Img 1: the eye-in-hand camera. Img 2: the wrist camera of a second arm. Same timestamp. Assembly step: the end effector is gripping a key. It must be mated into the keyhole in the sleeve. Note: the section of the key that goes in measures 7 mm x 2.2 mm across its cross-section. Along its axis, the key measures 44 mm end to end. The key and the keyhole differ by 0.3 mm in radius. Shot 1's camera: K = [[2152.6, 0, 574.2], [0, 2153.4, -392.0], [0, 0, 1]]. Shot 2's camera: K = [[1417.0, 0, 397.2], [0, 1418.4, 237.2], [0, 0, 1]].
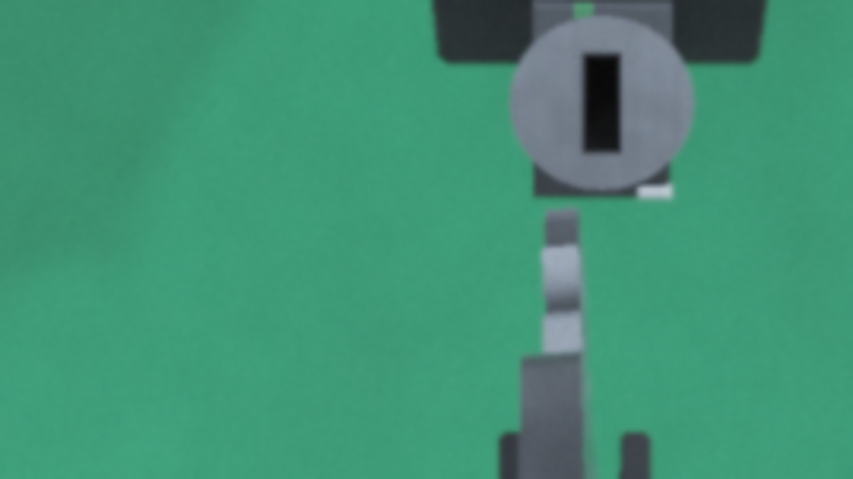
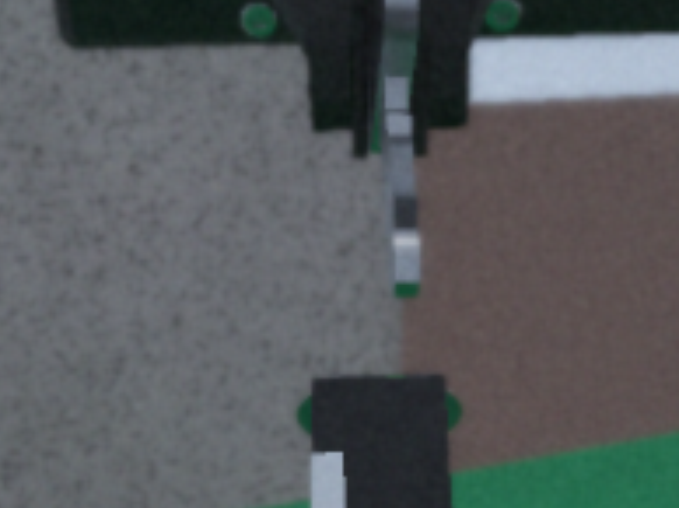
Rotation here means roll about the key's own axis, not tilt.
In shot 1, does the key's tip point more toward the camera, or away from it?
Away
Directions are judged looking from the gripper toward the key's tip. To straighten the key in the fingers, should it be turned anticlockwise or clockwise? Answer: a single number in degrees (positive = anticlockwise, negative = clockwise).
-5
